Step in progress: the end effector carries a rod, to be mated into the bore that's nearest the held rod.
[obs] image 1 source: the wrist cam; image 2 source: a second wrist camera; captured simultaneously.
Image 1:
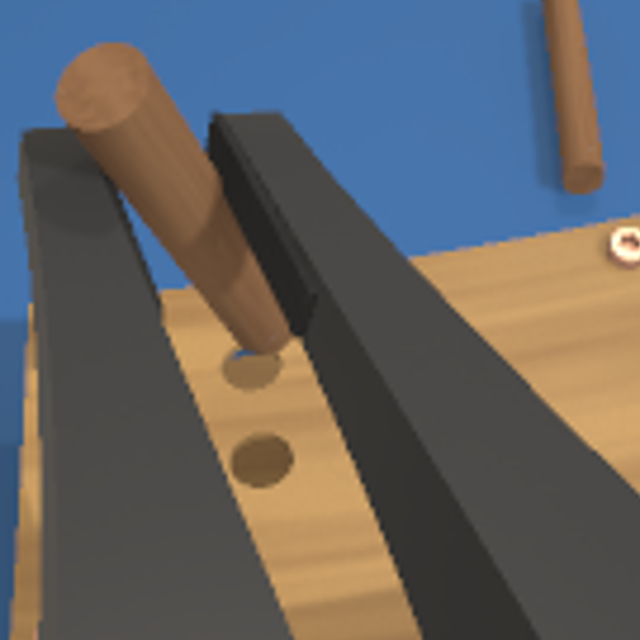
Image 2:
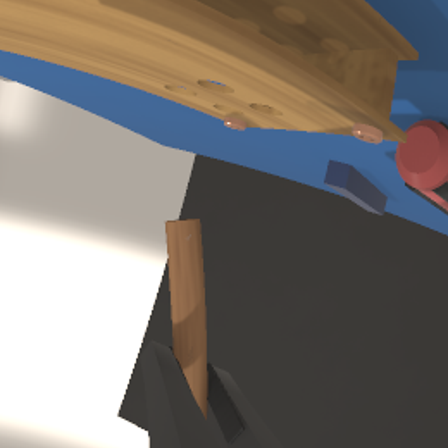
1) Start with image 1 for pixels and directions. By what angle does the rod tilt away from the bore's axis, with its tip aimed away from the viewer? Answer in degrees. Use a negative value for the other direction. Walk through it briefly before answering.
Tip at [266, 321]
30 mm back along its center line: [170, 182]
If it were straight, that would be at [266, 90]
The difference has a component of 70.6 px toward the viewer
At about 9.2 px/mm, that's 70.6 / 9.2 = 7.7 mm
Its rear end leans asin(7.7 / 30) = 15° that way, so its tip points away from the viewer
=> 15
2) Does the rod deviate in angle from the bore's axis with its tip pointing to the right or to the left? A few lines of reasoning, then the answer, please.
Tip at [266, 321]
30 mm back along its center line: [170, 182]
If it were straight, that would be at [266, 90]
The difference has a component of 95.2 px to the left
At about 12.97 px/mm, that's 95.2 / 12.97 = 7.3 mm
Its rear end leans asin(7.3 / 30) = 14° that way, so its tip points to the right
=> Right
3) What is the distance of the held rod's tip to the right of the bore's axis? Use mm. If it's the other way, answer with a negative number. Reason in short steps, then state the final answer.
Tip at [266, 321], bore at [261, 460]
Gap along the axis ≈ 26.5 mm
Pushed straight in, it lands at [260, 459]
Its miss has a component of 0.3 px to the left
Scale that way ≈ 8.87 px/mm
Offset = 0.3 / 8.87 = 0.0 mm
=> 0.0
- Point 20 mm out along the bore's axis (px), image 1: [265, 360]
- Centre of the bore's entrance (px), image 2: [215, 86]
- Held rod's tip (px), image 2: [182, 219]
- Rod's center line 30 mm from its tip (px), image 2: [190, 369]
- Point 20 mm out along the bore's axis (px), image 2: [191, 186]
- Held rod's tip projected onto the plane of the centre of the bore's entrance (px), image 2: [215, 86]
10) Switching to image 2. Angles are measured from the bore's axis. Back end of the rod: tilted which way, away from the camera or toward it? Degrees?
Toward the camera, 2°
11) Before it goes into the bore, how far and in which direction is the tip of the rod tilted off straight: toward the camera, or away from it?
2° away from the camera
